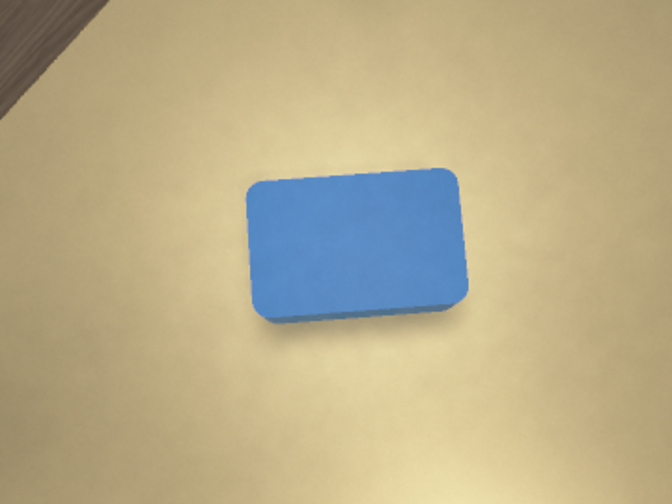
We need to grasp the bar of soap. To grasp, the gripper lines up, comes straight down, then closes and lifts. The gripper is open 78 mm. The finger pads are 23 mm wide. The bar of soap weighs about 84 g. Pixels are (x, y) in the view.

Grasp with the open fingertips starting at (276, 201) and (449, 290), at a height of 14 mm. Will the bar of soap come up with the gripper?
No
